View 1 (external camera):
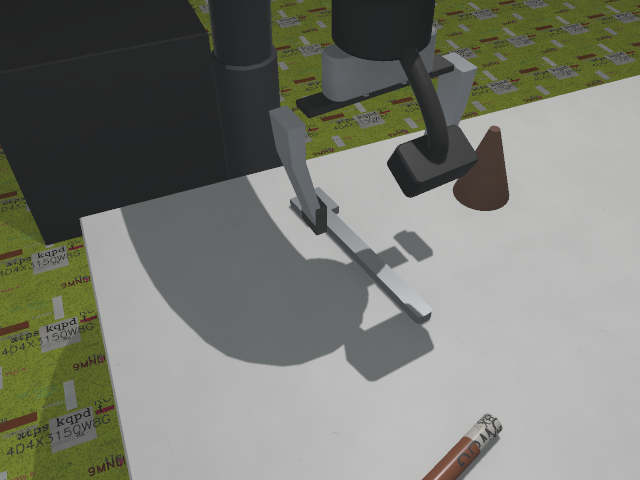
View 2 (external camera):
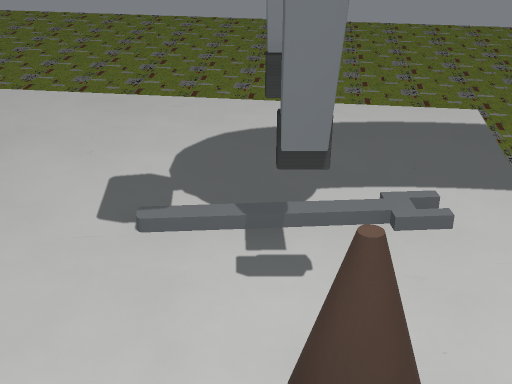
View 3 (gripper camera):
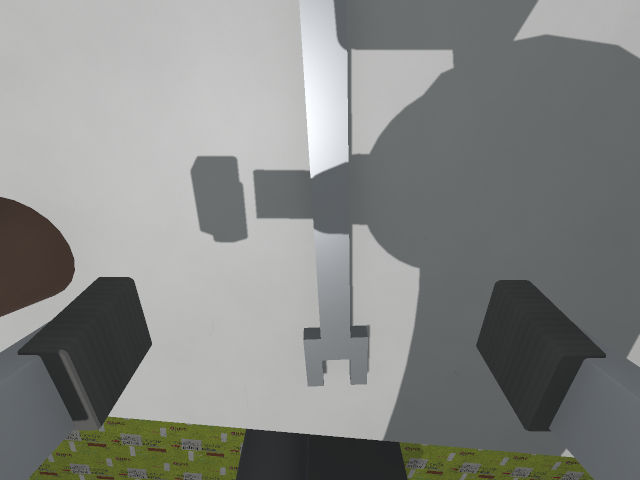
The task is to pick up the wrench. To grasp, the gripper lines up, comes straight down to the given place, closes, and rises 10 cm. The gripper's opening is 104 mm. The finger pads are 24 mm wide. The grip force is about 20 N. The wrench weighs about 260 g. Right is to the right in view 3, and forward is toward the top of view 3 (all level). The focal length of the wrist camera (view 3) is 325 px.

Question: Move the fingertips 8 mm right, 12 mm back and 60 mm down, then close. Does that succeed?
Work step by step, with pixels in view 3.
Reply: Open fingertips: (224, 253) and (438, 255)
Their height above the table: 6 mm
Way in: clear.
The fingers overlap it by 3 mm from their tips.
Width at the pads: 17 mm
Once gripped, the pads press on it head-on.
Weight: about 260 g
Center of mass: (332, 253), 0 mm horizontally from the middle of where it's gripped
The pads can hold that.
Answer: Yes.

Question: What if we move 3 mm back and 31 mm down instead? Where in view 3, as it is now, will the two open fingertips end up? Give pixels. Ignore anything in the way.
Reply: (183, 267) and (446, 269)

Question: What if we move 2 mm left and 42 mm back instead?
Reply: (166, 405) and (452, 406)

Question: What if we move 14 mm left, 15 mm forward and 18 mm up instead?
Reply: (33, 311) and (474, 314)

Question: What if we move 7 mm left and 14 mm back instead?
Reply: (133, 348) and (452, 350)

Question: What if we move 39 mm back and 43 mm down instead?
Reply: (207, 318) and (424, 319)

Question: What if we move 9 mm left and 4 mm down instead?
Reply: (121, 304) and (450, 307)

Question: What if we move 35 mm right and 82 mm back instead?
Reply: (275, 468) and (523, 468)

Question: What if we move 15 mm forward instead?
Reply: (131, 269) and (496, 272)
